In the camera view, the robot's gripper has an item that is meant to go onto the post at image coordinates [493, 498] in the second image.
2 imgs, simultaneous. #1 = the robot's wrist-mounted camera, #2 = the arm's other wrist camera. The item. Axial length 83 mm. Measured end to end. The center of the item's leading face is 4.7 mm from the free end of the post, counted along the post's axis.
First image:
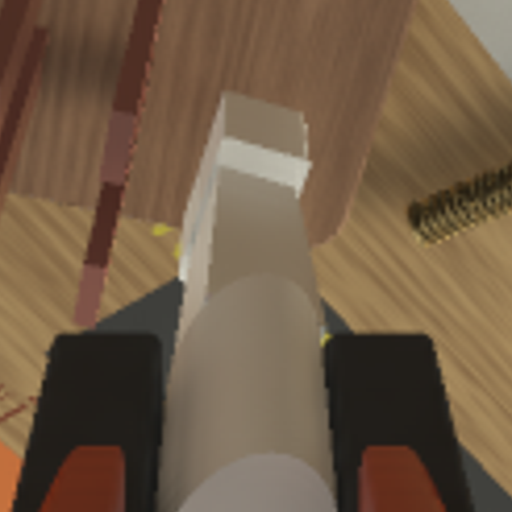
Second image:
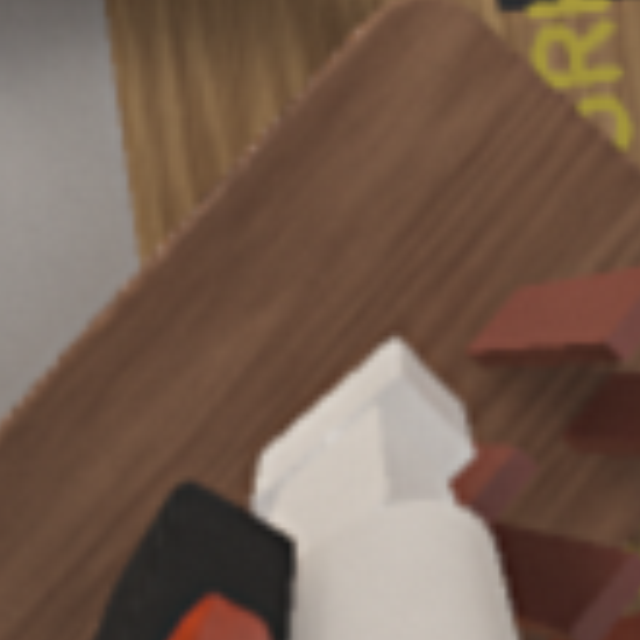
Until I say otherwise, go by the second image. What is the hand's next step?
Tilt the item's rear end 12 degrees right and 12 degrees up in the image, pivoting on its leading end. Turn it 5 degrees counterclockwise, as seen from its rear end. Shift the item 13.6 mm right and 6.3 mm down in the image. Then push it straight on.

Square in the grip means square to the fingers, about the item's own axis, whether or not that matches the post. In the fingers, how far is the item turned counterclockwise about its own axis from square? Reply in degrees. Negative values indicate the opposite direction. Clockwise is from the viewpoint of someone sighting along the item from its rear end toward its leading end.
-17

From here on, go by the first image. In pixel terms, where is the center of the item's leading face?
[242, 169]

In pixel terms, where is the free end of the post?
[117, 148]

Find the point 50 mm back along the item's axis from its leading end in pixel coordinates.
[242, 364]

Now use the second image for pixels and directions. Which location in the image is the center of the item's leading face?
[361, 434]

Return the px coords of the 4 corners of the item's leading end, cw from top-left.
[257, 457], [395, 335], [466, 410], [328, 531]

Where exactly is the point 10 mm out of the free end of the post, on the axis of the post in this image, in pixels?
[524, 504]

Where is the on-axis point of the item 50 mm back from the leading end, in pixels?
[365, 606]

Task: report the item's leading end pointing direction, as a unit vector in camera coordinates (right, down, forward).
[0.00, 0.01, 1.00]

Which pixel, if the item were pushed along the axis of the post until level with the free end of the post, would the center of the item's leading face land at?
[350, 433]

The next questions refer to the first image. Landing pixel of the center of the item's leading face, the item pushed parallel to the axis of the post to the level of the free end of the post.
[246, 145]

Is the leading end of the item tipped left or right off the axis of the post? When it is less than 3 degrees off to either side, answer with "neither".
neither

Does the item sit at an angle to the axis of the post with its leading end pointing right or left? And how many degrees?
left, 1 degree
